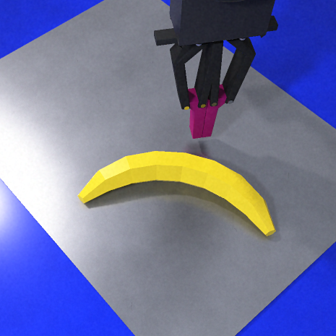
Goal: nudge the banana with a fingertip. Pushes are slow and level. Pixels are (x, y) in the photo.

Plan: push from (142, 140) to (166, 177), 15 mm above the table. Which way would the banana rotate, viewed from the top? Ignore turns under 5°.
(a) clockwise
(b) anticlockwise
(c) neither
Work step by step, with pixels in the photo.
In the photo, it goes mostly down.
The center of mass is at (180, 178).
The push's line passes left of the center of mass.
Pushing down, left of the center of mass, turns it counterclockwise.
Answer: b
